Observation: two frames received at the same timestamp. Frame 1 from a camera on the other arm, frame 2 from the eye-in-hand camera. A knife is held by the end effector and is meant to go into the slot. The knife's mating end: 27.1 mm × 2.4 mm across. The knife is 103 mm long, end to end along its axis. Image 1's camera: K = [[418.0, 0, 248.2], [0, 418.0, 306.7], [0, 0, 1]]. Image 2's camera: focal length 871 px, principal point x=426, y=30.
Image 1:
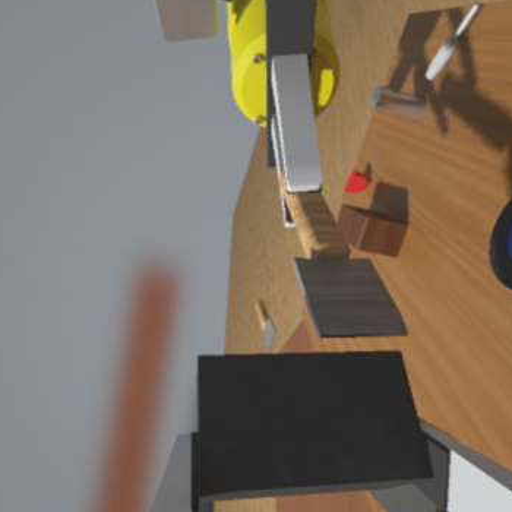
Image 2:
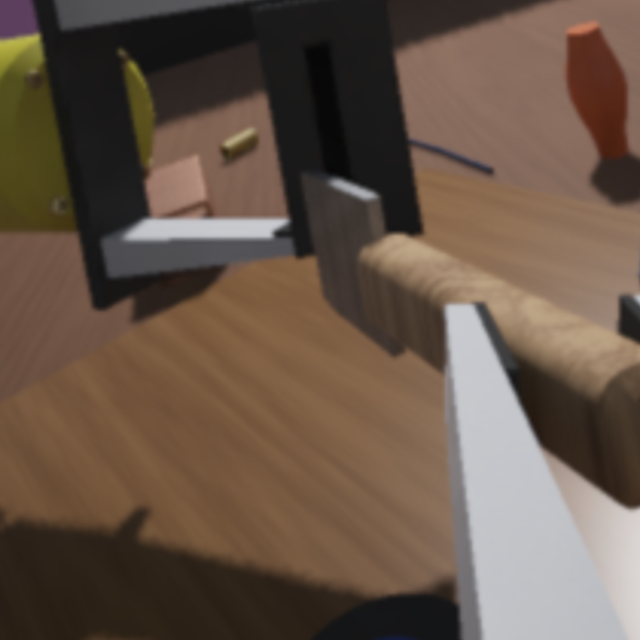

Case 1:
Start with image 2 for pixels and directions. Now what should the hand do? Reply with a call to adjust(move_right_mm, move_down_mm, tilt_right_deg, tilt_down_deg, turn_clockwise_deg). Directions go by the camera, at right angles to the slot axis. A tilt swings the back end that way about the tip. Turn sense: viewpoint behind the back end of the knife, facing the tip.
adjust(2.9, -23.0, -20, 4, 0)

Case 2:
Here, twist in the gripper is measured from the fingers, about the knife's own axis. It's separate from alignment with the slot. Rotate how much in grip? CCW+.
-10.1°

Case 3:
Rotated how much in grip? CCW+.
+10.1°
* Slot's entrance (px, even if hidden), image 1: x=286, y=367
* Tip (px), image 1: x=365, y=335
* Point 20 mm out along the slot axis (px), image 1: x=278, y=305
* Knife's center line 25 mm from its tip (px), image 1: x=340, y=281
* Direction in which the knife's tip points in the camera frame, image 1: [0.11, 0.66, -0.74]
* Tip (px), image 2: x=314, y=234
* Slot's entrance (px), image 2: x=328, y=116
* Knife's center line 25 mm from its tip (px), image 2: x=360, y=261
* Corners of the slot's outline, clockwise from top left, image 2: x=303, y=47, x=329, y=43, x=353, y=184, x=327, y=189
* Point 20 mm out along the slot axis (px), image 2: x=328, y=132
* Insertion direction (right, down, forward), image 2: [-0.11, -0.05, 0.99]
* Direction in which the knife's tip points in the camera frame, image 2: [-0.44, 0.01, 0.90]
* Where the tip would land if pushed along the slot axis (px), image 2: x=314, y=225
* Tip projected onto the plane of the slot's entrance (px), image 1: x=369, y=357

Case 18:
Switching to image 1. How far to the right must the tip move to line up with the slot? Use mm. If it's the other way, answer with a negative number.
-23.1

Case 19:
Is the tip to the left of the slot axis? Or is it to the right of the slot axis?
Right

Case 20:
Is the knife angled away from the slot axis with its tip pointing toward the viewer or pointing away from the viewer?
Toward

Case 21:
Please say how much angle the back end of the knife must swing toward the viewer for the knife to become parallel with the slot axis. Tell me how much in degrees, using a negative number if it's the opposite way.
19.1
